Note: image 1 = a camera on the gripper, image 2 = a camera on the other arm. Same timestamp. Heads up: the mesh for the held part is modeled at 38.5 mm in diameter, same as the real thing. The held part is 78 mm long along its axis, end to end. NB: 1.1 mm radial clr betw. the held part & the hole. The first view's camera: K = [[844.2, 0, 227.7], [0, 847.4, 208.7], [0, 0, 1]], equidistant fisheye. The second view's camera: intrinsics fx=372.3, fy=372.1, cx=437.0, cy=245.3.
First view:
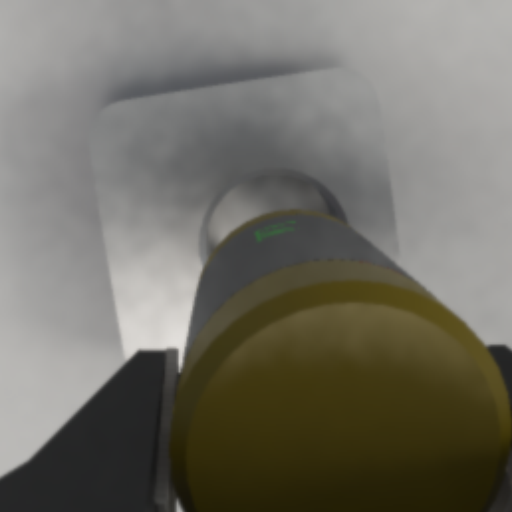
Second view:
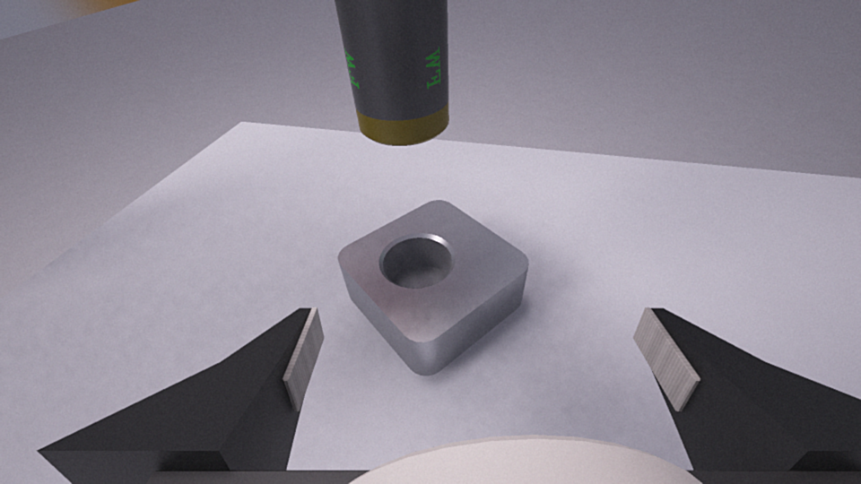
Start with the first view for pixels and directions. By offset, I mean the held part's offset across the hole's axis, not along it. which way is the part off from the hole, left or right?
left
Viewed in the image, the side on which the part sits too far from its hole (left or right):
Left
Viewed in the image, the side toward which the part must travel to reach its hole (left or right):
Right
